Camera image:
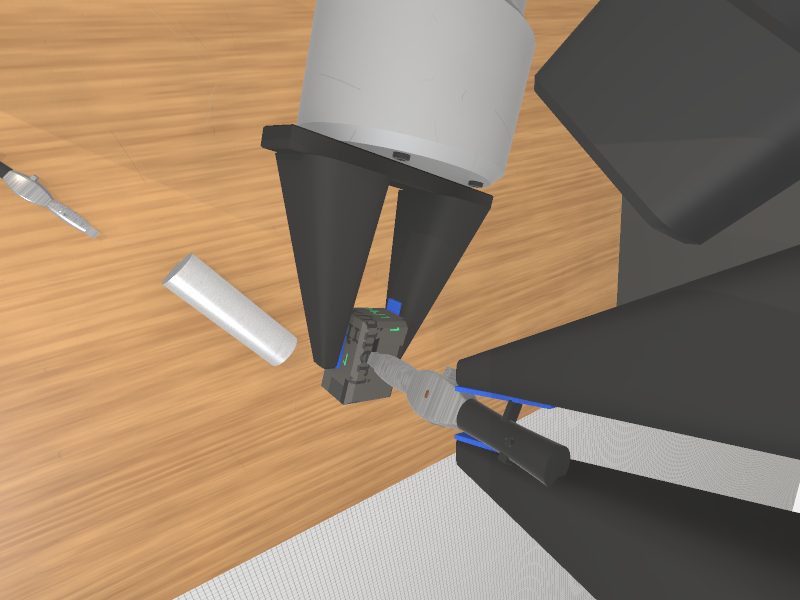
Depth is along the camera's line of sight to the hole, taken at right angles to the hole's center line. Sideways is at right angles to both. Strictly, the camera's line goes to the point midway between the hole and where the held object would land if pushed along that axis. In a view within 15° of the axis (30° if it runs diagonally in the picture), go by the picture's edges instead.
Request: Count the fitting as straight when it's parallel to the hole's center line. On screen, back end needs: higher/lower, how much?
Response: Lower, 2°
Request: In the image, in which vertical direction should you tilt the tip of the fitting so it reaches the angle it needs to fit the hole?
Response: Up
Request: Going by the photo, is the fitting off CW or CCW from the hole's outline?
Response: It's off 17° CW.
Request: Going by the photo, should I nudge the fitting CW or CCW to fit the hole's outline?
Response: Nudge it 17° CCW.
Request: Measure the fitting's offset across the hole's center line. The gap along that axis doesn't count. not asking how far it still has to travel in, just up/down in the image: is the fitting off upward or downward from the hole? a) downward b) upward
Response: a
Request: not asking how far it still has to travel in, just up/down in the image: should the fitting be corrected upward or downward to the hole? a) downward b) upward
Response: b
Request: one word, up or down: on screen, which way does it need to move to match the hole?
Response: up
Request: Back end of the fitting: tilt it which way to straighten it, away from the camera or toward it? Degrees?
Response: Away from the camera, 17°
